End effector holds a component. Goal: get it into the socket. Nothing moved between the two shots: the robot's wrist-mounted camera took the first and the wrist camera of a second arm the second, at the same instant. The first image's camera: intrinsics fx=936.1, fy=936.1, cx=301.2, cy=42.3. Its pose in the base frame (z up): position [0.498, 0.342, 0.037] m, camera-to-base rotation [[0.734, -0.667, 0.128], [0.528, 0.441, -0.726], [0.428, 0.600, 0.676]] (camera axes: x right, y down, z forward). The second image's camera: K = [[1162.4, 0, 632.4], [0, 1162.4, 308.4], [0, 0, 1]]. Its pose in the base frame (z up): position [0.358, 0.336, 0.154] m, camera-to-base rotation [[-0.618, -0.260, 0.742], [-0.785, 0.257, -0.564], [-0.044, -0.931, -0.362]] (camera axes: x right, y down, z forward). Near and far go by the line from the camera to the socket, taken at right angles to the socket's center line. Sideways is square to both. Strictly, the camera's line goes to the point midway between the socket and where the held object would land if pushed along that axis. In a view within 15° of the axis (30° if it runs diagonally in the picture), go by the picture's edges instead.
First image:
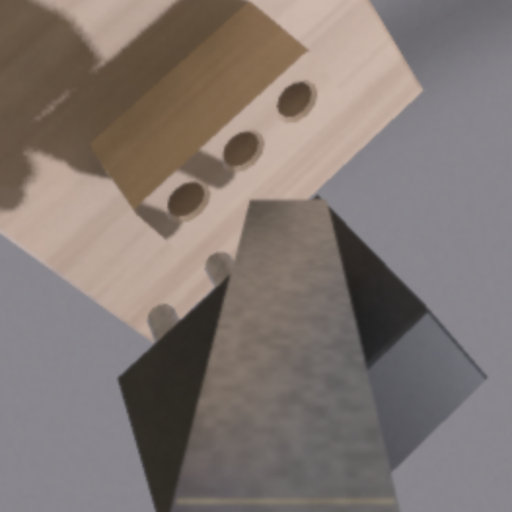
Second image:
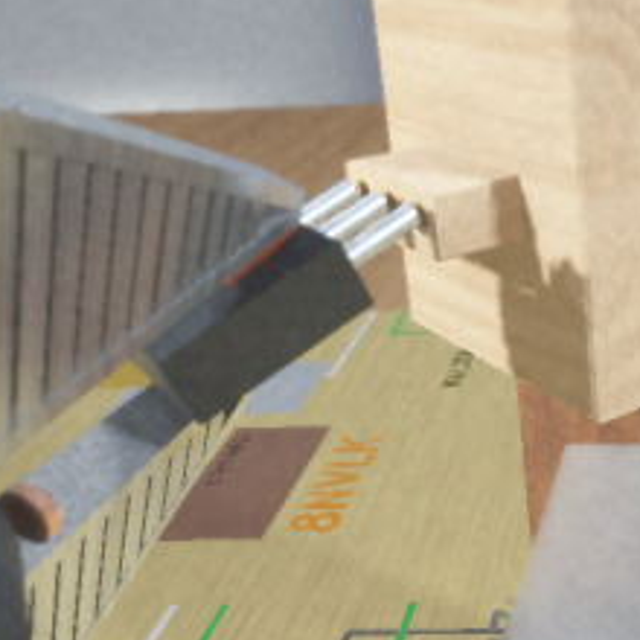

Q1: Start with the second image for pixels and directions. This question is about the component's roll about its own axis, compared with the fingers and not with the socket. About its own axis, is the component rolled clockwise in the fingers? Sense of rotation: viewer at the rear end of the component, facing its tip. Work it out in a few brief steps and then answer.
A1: Across its tip, its midline runs from (375, 192) to (385, 211)
Square in the fingers, that would run from (379, 194) to (382, 209)
So it's rolled about 29° counterclockwise
=> no

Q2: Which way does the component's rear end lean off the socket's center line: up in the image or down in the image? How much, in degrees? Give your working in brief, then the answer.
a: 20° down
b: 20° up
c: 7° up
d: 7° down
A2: Tip at (380, 201)
30 mm back along its center line: (170, 341)
If it were straight, that would be at (134, 257)
The difference has a component of 91.1 px down in the image
At about 8.96 px/mm, that's 91.1 / 8.96 = 10.2 mm
Its rear end leans asin(10.2 / 30) = 20° that way, so its tip points up in the image
=> a

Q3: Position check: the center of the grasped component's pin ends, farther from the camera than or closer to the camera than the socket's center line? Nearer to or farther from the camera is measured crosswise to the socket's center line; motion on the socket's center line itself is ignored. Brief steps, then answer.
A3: The second image: tip at (380, 201), socket at (390, 209)
The first image: tip at (219, 265), socket at (242, 151)
Let g be the gap along the axis, d the offset away from the second image's camera, and s the offset downward in the second image
s ≈ -1.2 mm
In the second image it looks 0.9 mm out along the axis: 0.91 g + 0.41 d = 0.9
In the first image it looks -10.0 mm across the axis (right is positive): 0.96 d - 0.28 s = -10.0
Solving: g = 5.8 mm, d = -10.8 mm
=> closer

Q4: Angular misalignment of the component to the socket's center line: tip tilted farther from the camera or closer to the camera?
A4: closer

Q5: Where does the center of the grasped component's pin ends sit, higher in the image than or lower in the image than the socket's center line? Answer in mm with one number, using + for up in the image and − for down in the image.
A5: 1.2

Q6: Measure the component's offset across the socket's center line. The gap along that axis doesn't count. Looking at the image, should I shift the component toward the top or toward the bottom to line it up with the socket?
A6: Shift it toward the bottom of the image.
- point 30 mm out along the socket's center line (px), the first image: (411, 334)
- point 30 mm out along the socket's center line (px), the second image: (166, 261)
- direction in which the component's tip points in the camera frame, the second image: [0.71, -0.57, 0.41]
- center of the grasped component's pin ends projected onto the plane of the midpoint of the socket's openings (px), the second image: (422, 192)
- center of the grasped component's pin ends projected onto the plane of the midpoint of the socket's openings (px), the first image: (194, 232)

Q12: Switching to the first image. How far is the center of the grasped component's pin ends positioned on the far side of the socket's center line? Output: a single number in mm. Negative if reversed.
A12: 4.9

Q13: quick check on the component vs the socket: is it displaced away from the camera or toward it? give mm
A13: away from the camera, 4.9 mm
